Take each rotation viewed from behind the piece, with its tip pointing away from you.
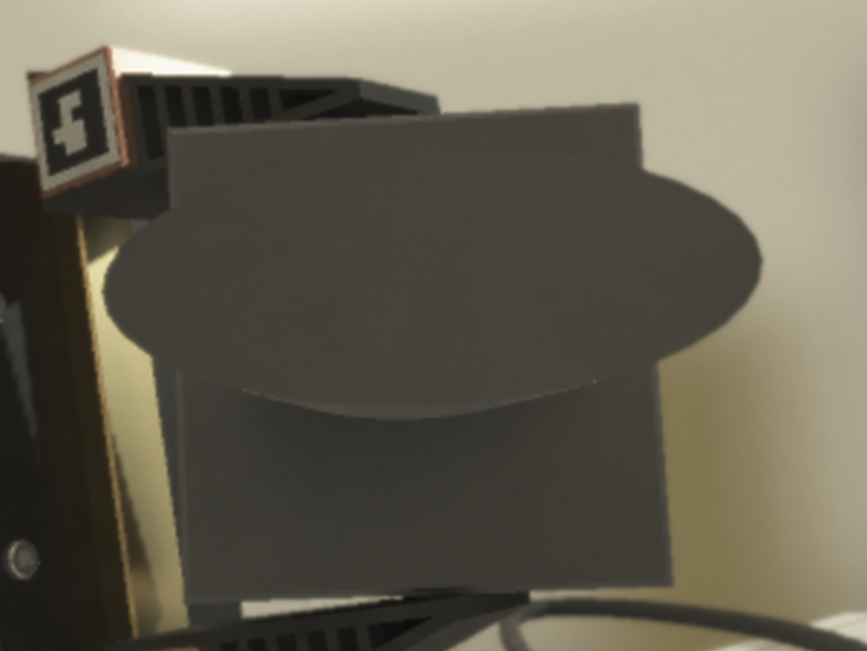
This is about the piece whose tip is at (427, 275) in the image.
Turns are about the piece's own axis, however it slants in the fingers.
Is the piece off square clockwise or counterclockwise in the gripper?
Counterclockwise
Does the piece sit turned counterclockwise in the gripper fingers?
Yes
